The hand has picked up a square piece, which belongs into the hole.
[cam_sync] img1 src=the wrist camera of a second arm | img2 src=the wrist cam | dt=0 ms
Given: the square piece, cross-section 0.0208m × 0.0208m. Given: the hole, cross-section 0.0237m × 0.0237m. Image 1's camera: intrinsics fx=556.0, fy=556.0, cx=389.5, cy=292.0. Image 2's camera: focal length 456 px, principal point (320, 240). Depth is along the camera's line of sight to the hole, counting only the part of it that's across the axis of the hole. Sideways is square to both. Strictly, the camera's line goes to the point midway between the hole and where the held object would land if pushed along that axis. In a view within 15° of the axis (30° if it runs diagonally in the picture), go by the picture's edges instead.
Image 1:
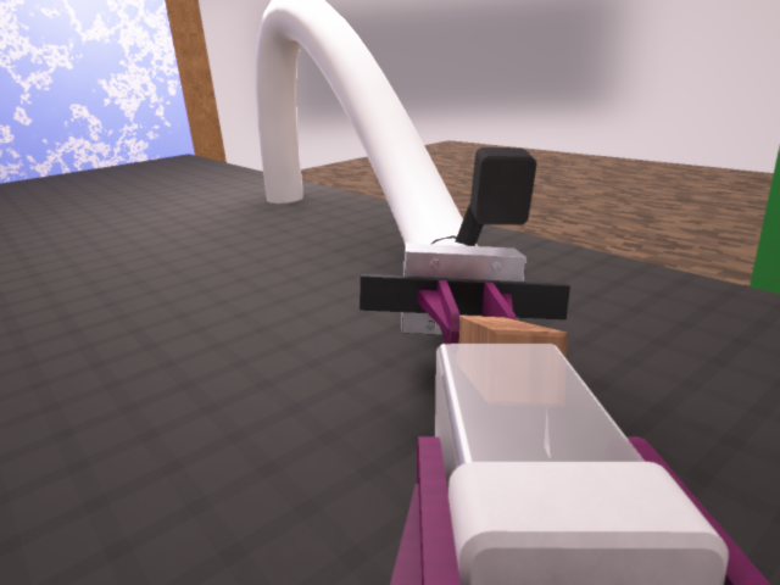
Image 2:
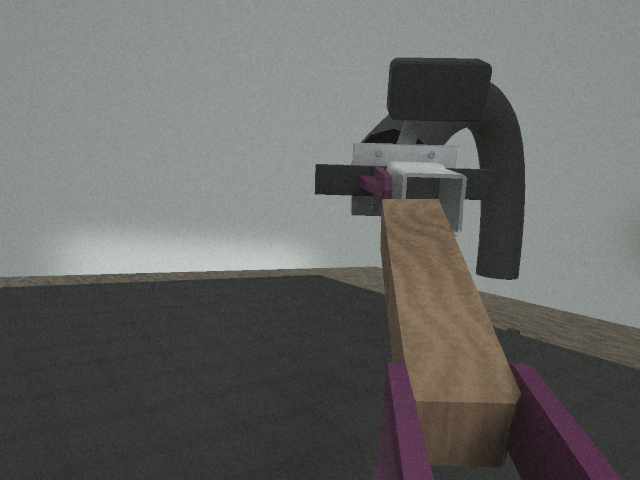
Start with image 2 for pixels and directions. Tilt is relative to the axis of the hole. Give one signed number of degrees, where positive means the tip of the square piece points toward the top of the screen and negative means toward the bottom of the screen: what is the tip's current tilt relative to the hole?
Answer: 15
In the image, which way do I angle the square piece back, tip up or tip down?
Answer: Tip down
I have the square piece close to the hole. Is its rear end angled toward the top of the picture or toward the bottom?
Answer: Bottom
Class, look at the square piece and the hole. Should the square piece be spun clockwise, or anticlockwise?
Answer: clockwise
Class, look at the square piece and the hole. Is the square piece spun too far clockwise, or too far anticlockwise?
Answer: anticlockwise
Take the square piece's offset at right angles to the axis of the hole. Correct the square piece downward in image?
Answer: No
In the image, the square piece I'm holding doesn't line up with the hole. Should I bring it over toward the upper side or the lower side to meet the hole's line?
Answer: upper
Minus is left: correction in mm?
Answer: 13.9 mm
